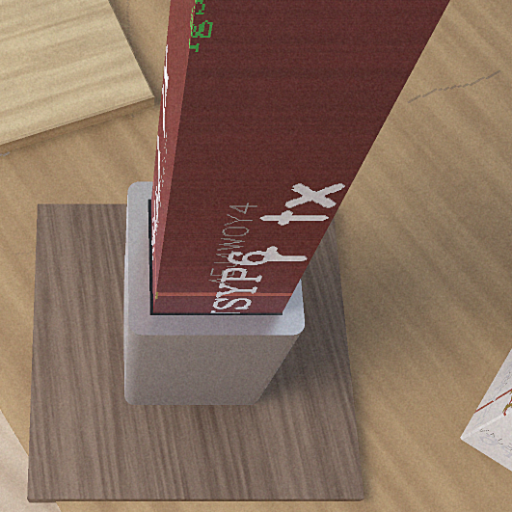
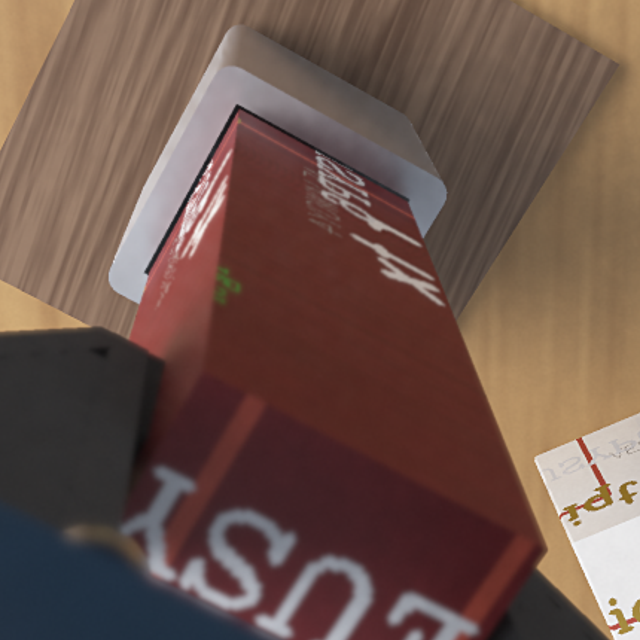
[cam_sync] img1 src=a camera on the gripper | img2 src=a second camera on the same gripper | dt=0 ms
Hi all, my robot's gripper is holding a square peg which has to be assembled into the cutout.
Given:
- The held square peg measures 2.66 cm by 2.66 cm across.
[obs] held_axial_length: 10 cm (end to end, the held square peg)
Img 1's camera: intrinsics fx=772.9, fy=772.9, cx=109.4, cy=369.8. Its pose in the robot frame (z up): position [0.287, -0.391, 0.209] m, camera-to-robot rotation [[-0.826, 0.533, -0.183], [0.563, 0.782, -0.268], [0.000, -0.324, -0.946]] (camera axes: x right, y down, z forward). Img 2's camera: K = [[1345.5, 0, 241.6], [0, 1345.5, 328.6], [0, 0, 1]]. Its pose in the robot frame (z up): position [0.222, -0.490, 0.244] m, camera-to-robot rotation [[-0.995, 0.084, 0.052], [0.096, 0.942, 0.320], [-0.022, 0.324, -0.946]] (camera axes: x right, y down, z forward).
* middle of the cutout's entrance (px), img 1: (213, 255)
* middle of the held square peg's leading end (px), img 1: (214, 255)
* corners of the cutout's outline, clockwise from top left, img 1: (148, 199), (273, 199), (282, 315), (150, 315)
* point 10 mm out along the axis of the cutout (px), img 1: (219, 232)
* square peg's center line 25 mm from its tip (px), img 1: (232, 191)
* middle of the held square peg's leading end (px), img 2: (277, 237)
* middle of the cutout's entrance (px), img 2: (275, 236)
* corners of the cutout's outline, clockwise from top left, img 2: (236, 103), (410, 199), (311, 361), (143, 272)
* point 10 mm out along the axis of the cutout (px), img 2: (275, 256)
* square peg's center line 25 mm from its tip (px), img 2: (277, 291)
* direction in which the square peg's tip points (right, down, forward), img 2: [0.02, -0.32, 0.95]
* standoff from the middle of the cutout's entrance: 0.2 mm
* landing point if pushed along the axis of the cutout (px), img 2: (277, 237)
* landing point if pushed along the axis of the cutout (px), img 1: (214, 255)
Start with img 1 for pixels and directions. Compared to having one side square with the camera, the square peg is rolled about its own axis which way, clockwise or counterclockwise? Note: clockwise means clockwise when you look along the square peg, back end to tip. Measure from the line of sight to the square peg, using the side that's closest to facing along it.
counterclockwise
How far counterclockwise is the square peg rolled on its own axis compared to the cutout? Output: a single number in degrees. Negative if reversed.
0
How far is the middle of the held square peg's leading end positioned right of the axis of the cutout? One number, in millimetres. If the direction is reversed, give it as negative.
0.3
